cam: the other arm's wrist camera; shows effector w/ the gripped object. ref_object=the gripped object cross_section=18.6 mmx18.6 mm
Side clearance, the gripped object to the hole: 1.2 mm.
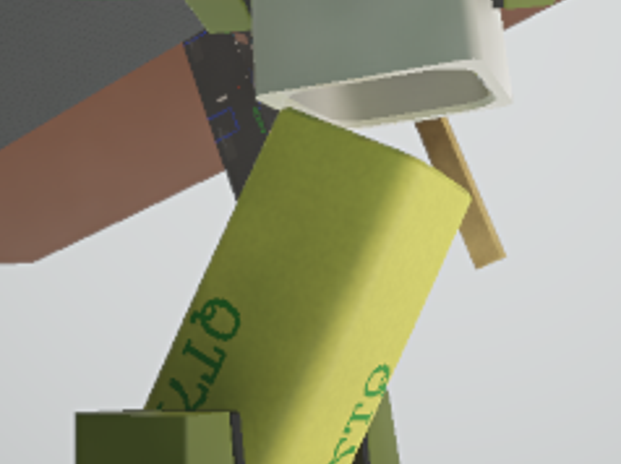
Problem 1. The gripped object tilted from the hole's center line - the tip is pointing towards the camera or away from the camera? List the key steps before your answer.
If it were straight, the gripped object would be seen about 80° from end-on
It's seen about 85° from end-on
Its rear end leans 85 - 80 = 5° away from the camera, so its tip points towards the camera
=> towards

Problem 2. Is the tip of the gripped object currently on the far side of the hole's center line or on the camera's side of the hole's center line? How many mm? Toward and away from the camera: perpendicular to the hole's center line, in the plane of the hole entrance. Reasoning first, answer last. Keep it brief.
Tip at (380, 151), hole at (394, 101)
Gap along the axis ≈ 6.7 mm
Pushed straight in, it lands at (374, 92)
Its miss has a component of 11.4 px towards the camera
Scale that way ≈ 2.07 px/mm
Offset = 11.4 / 2.07 = 5.5 mm
=> camera's side, 5.5 mm

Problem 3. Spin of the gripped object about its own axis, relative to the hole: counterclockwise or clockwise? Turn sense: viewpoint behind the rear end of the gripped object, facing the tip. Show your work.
Across its tip, its midline runs from (317, 126) to (448, 177)
Matched to the hole, that would run from (312, 123) to (452, 180)
So it's rolled about 9° counterclockwise
=> counterclockwise

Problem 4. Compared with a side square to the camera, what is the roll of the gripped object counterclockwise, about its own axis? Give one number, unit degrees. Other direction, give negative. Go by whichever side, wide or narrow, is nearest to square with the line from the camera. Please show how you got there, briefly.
Across its tip, its midline runs from (317, 126) to (448, 177)
Square to the camera, that would run from (307, 118) to (453, 183)
So it's rolled about 29° counterclockwise
=> +29
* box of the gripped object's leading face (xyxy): [279, 102, 474, 195]
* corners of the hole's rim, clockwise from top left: (275, 97), (463, 65), (496, 104), (339, 129)
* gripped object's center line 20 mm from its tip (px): (304, 317)
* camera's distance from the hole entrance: 10.0 cm
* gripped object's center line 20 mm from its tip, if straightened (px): (398, 334)
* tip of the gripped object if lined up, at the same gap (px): (399, 157)
